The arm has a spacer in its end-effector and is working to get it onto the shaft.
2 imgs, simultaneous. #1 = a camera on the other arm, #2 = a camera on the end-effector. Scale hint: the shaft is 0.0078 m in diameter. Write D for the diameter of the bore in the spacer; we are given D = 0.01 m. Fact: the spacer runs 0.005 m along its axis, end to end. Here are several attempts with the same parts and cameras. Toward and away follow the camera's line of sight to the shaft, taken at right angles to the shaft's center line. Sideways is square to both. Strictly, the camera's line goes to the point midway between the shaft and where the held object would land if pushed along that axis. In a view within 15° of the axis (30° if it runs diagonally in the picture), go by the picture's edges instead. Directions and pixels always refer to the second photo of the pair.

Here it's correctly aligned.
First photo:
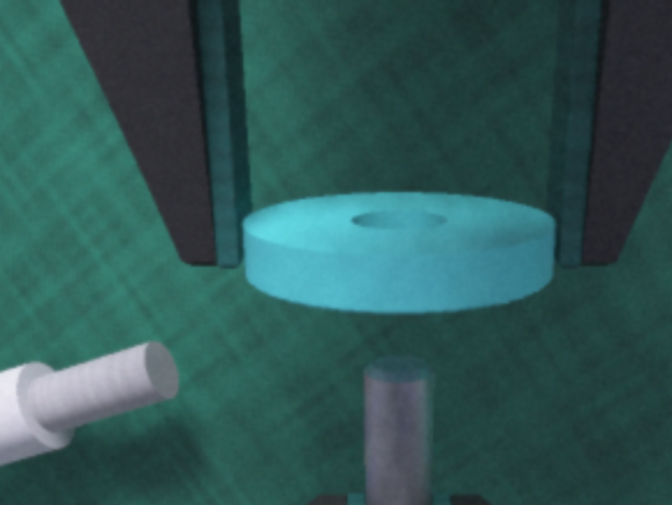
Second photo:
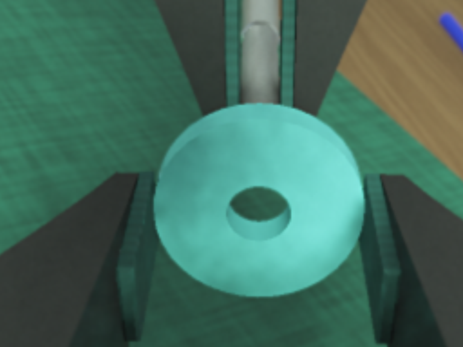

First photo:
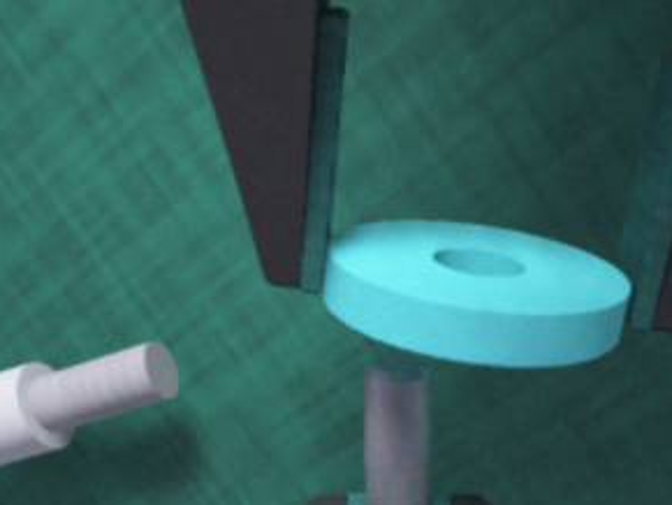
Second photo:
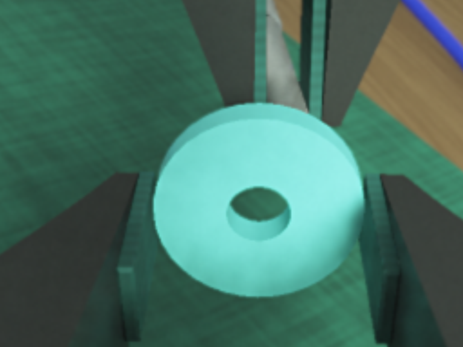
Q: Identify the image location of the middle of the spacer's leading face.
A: (258, 195)
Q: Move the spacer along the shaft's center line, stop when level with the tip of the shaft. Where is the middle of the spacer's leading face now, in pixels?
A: (255, 176)
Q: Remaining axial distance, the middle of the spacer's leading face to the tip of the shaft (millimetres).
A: 6 mm

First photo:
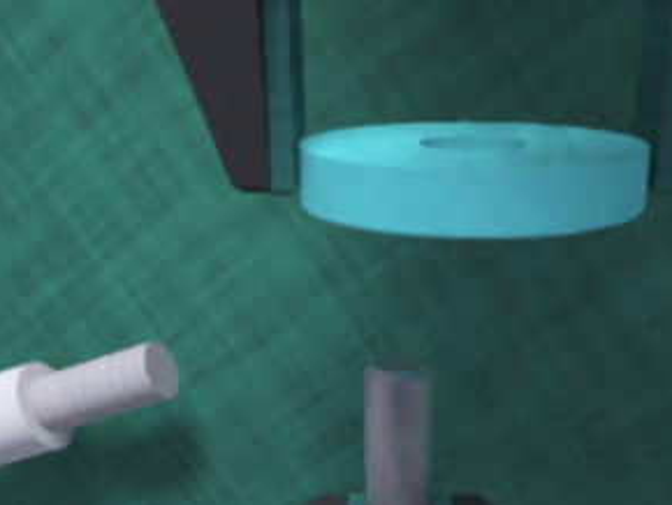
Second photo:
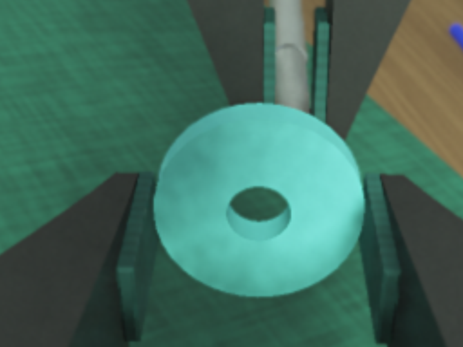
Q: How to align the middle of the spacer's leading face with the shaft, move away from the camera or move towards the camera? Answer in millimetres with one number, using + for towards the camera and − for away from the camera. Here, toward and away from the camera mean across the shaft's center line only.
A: -9
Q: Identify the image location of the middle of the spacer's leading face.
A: (258, 195)
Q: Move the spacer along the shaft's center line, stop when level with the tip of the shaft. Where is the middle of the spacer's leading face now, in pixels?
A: (259, 140)
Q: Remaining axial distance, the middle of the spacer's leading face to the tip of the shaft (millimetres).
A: 19 mm

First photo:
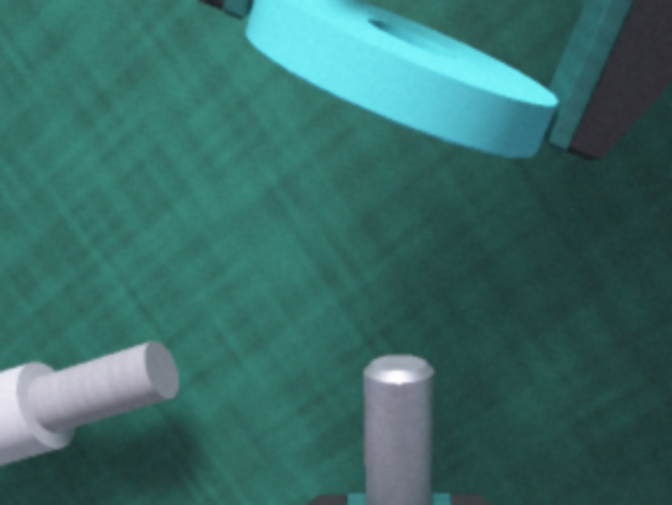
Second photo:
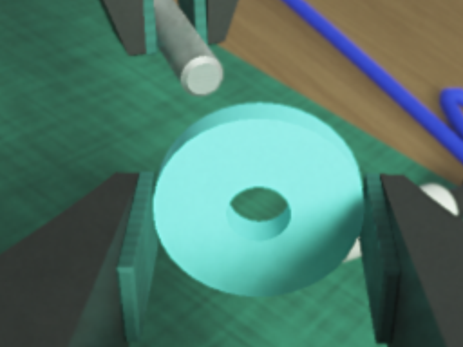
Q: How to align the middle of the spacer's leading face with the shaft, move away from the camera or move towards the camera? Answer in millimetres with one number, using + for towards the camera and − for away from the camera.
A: 7
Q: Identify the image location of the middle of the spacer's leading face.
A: (258, 195)
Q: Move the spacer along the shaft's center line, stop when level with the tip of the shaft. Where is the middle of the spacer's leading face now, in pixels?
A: (207, 114)
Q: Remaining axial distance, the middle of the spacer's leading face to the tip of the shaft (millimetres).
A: 27 mm
